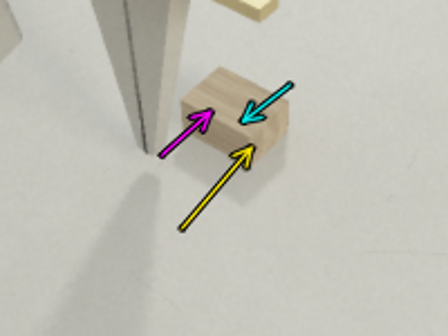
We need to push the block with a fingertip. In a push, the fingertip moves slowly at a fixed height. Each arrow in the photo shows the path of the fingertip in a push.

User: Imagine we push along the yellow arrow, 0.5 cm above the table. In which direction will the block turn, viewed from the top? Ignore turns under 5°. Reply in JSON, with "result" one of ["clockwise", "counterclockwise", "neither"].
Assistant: {"result": "counterclockwise"}
